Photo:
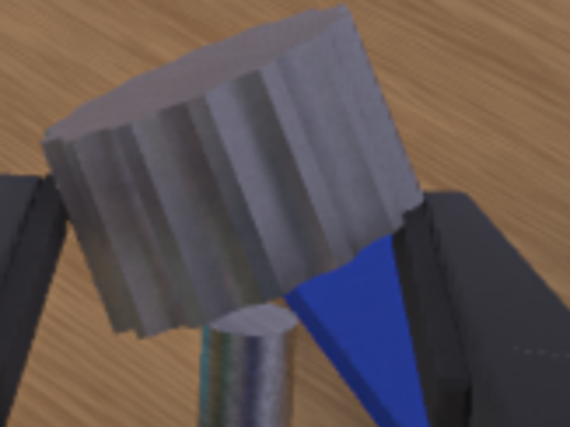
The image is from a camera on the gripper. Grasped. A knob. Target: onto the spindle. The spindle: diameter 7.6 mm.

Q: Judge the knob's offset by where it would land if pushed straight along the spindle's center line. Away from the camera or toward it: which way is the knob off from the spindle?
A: toward

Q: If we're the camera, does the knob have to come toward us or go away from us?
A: away from us

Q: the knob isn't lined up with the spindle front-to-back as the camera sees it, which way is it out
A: forward, toward the camera

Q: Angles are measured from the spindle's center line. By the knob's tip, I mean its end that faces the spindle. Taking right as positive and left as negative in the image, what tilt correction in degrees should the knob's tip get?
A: -25°

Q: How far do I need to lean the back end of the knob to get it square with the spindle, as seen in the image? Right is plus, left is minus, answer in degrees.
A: 25°

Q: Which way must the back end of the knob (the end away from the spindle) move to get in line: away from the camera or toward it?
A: Toward it

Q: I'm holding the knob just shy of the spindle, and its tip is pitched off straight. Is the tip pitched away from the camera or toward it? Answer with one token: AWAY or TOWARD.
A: TOWARD

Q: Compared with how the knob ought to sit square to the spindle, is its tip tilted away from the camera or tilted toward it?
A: Toward it

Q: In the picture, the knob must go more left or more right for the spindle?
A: More left
